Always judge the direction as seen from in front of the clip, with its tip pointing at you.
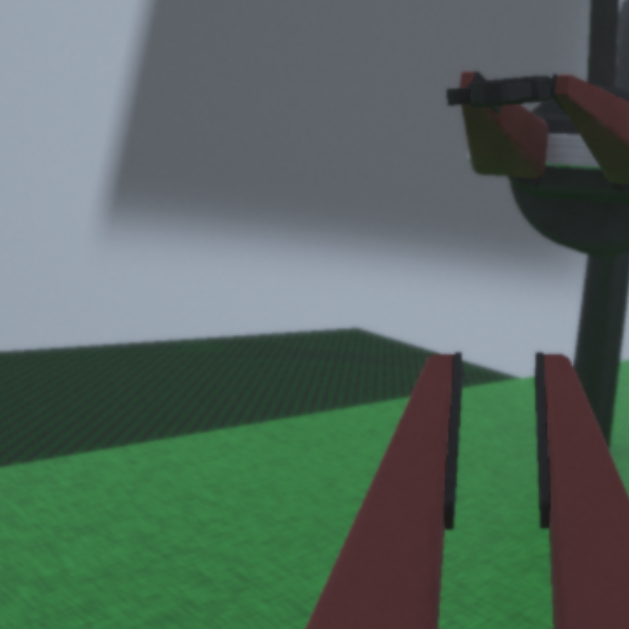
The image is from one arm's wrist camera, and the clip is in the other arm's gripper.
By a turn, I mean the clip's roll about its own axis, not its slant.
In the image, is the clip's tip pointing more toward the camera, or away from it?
toward

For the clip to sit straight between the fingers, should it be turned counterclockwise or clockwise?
clockwise
